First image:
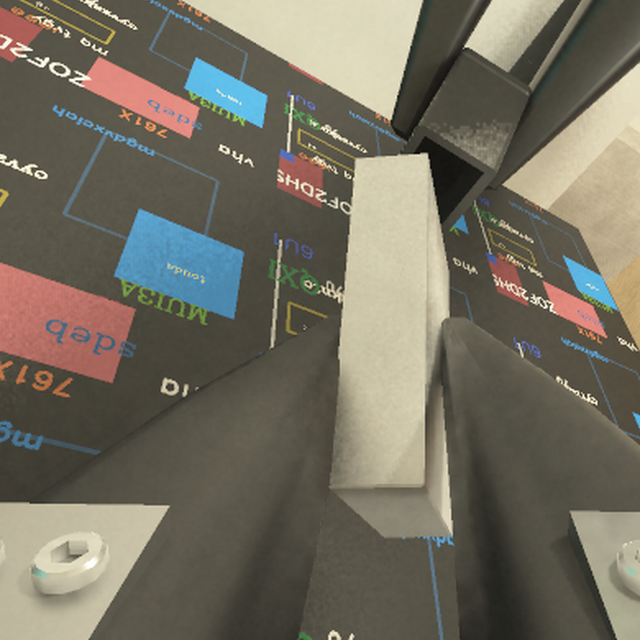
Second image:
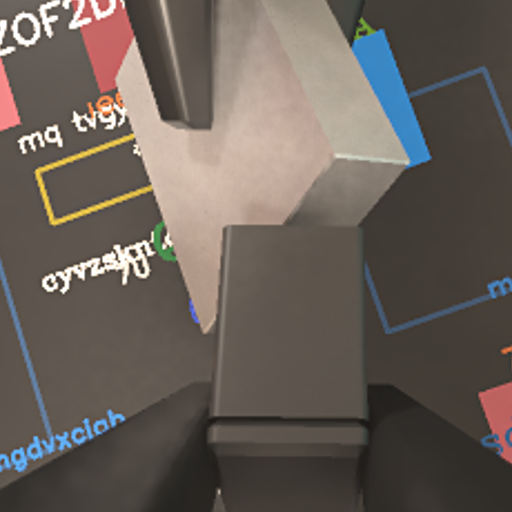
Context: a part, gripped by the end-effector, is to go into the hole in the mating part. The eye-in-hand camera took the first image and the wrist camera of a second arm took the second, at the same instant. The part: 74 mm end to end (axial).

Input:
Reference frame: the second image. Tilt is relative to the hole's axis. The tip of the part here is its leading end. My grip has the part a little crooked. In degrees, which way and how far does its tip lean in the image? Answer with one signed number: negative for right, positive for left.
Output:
-21°
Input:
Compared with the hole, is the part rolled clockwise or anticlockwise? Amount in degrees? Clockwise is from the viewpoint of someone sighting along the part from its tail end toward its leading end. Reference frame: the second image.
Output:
Anticlockwise, 30°
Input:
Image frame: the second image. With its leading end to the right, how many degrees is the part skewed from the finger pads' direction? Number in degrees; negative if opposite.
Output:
0
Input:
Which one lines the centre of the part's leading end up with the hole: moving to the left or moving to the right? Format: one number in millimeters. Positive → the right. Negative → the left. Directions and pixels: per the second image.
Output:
-0.4
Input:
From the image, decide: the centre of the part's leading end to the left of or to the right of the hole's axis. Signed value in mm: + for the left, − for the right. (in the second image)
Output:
-0.4
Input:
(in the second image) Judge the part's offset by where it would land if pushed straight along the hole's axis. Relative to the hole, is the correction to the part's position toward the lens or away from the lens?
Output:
Away from the lens
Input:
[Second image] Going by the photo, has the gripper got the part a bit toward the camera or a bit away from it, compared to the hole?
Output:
A bit toward the camera, 6.6 mm.
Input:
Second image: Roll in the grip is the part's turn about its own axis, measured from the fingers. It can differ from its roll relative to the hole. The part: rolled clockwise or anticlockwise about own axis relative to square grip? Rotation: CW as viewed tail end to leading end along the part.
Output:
Anticlockwise
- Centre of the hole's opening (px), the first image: (412, 212)
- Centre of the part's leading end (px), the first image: (408, 221)
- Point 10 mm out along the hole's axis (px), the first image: (400, 236)
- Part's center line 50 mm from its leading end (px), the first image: (403, 401)
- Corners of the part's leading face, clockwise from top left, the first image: (358, 158), (426, 153), (447, 270), (394, 273)
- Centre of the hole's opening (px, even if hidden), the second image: (295, 314)
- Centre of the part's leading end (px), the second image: (299, 255)
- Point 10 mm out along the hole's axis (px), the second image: (296, 269)
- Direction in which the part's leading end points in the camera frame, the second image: [0.35, 0.82, -0.45]
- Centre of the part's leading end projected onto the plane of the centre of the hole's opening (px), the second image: (298, 297)
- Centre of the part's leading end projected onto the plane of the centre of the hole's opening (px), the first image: (420, 198)
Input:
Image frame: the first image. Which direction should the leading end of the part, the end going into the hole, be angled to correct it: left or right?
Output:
right
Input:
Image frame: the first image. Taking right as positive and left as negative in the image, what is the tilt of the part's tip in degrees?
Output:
-21°
